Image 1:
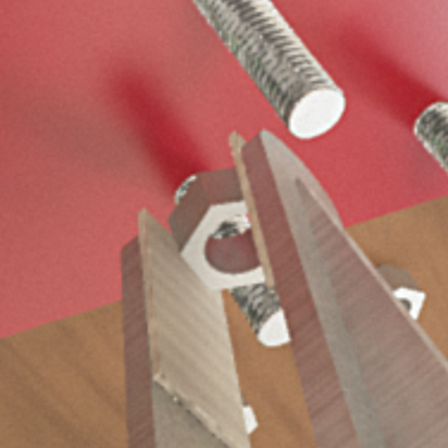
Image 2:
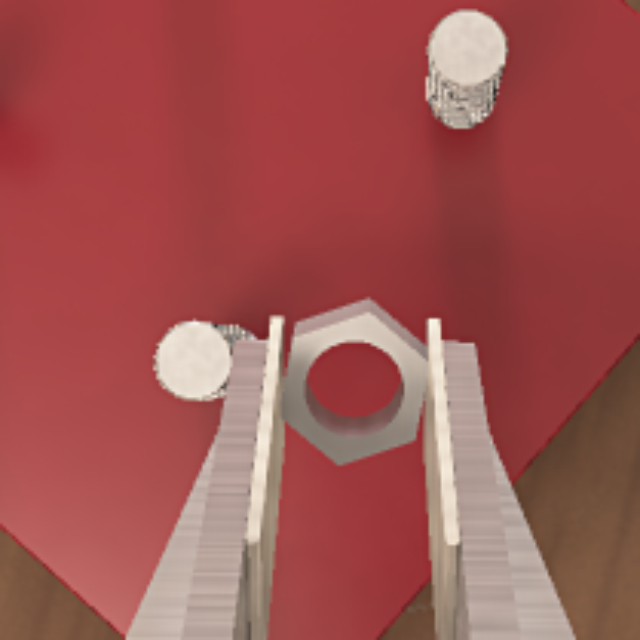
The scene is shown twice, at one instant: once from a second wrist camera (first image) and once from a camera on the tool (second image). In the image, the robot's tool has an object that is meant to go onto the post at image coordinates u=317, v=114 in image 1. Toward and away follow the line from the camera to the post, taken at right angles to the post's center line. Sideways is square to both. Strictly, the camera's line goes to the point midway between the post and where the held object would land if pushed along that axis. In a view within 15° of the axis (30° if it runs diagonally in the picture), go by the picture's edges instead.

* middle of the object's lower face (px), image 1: (225, 208)
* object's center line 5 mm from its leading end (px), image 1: (241, 243)
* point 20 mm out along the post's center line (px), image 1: (440, 273)
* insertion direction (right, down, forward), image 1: [-0.38, -0.59, 0.71]
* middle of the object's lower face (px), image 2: (354, 371)
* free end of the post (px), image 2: (193, 361)
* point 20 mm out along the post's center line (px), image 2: (143, 362)
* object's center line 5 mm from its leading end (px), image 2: (354, 389)
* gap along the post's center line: 1 mm
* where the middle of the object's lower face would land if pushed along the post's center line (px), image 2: (355, 371)
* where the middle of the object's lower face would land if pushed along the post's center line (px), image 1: (218, 197)
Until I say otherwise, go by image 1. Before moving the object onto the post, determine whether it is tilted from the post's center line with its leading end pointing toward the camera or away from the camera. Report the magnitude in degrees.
away, 12.9°
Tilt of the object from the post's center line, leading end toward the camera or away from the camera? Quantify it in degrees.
away, 12.9°
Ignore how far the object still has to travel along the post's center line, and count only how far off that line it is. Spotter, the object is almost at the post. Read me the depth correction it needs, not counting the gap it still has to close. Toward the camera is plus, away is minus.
+2 mm
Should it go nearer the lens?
Yes
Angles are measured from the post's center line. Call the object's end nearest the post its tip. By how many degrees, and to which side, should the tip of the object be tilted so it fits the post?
5.2° to the left
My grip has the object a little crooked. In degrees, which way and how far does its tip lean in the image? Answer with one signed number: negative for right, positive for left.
-5.2°
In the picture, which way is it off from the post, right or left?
left
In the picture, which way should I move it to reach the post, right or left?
right
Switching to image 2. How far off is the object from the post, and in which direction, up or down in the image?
1 mm down
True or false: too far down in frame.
True
